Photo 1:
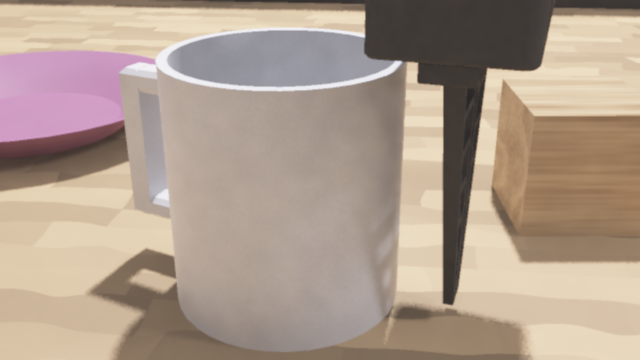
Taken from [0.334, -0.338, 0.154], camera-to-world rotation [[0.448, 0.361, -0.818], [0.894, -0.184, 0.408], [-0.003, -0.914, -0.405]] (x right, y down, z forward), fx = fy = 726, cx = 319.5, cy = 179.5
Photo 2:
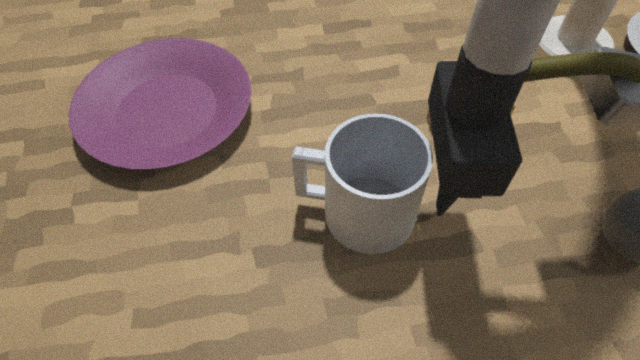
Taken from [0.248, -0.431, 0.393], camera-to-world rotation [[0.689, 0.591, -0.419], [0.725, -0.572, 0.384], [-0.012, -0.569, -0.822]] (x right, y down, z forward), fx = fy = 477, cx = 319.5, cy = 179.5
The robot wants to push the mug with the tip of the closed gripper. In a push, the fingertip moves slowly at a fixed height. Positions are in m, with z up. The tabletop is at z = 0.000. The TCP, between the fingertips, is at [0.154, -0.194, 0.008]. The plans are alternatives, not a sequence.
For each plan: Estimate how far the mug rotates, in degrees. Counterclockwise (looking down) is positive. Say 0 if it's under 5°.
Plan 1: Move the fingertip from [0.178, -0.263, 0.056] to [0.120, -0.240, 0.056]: 21
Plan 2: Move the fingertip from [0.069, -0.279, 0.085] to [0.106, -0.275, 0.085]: 19
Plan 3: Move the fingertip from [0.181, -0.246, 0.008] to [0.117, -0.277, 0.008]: -19
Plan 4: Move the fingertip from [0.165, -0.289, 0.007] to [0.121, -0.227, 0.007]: 48
